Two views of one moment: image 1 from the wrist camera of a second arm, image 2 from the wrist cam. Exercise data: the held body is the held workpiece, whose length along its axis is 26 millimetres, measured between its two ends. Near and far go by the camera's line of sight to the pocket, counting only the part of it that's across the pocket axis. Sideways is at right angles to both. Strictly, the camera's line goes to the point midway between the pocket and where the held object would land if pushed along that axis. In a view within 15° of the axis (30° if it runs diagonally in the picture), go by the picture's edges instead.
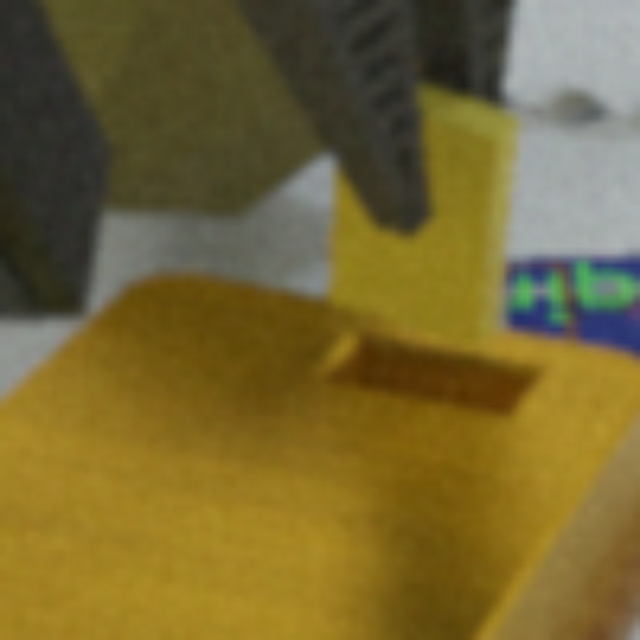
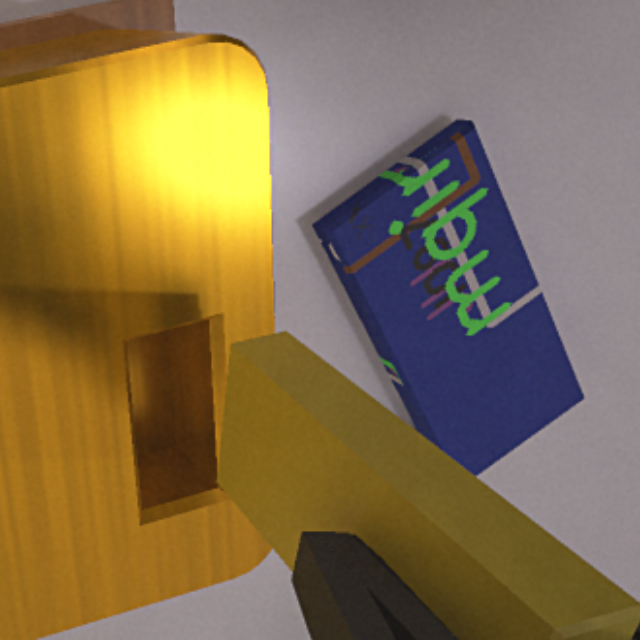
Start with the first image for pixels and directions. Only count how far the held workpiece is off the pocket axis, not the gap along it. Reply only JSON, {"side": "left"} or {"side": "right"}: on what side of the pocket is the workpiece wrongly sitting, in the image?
{"side": "left"}

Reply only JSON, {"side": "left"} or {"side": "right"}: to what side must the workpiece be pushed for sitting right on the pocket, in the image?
{"side": "right"}

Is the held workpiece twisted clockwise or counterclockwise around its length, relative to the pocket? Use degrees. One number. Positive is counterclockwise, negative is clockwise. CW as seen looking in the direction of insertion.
-1

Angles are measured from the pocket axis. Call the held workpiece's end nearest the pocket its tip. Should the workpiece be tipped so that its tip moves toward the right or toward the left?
Its tip should move toward the right.

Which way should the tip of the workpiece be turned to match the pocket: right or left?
Right

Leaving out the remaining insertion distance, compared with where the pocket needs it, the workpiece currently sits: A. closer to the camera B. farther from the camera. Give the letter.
B

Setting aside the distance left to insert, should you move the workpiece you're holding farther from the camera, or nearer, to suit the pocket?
Nearer

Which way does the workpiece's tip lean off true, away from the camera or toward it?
Away

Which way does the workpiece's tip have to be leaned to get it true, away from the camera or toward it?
Toward

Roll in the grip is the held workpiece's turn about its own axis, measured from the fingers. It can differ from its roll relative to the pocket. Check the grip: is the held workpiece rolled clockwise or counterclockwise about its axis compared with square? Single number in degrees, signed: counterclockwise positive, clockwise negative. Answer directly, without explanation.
9
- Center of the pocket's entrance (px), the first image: (429, 373)
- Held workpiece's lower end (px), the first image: (413, 313)
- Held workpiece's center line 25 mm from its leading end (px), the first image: (429, 110)
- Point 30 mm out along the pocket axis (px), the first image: (414, 116)
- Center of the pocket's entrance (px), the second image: (180, 422)
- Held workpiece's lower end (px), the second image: (246, 407)
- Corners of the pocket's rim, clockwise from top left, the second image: (132, 345), (215, 323), (224, 493), (147, 516)
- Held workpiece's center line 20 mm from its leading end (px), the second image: (458, 613)
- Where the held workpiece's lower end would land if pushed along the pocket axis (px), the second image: (216, 383)
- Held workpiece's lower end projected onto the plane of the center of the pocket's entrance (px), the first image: (415, 347)

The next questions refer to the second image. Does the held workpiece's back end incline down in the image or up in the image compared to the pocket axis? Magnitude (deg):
Down, 6°

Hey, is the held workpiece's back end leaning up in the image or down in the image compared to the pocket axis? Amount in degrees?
Down, 6°
